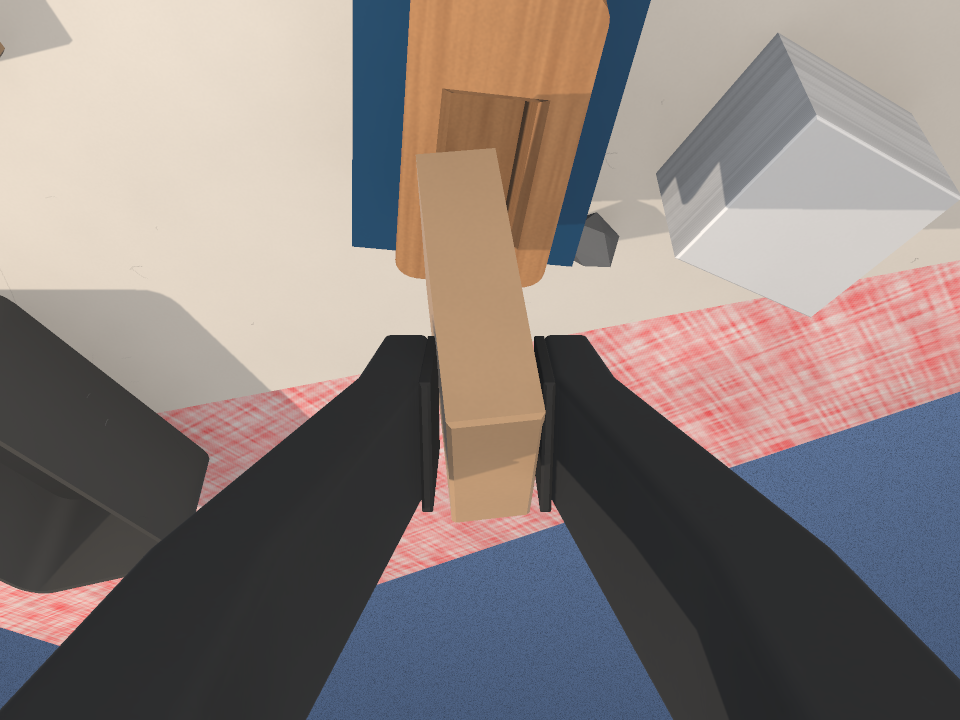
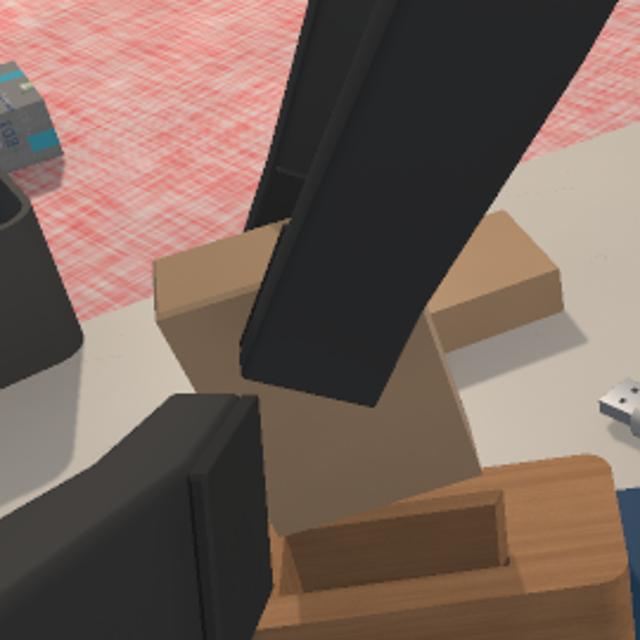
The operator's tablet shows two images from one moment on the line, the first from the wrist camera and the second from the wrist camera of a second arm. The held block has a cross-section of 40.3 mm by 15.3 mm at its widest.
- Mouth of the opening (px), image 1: (481,188)
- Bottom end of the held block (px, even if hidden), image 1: (457,220)
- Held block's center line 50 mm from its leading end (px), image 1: (486,428)
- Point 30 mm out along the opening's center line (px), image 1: (482,284)
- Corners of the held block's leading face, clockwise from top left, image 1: (419,154), (490,148), (487,275), (429,280)
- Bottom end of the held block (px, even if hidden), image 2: (376,479)
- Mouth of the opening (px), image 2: (387,541)
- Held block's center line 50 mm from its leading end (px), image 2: (290,292)
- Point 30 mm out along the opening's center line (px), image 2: (358,425)
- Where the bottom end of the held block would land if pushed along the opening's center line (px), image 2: (387,523)
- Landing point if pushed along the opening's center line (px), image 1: (458,185)
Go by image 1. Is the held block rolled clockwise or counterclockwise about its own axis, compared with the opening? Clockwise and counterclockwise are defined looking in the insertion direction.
Counterclockwise
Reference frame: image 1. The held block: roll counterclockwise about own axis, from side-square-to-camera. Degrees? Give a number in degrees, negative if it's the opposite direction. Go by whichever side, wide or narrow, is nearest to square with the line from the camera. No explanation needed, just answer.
-5
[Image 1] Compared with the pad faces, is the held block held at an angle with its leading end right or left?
Left
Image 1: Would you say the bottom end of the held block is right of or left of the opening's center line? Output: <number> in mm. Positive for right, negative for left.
-5.3
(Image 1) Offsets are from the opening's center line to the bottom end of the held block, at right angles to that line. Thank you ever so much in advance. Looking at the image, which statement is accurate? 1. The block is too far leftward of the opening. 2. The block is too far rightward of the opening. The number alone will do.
1
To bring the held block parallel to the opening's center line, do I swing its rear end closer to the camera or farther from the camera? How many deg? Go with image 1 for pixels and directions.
Closer, 7°
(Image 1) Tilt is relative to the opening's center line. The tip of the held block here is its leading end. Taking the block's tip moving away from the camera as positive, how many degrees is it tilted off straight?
-7°
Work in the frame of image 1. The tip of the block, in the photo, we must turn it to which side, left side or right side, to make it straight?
right
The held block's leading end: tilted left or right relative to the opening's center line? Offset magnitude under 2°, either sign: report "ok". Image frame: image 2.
Right
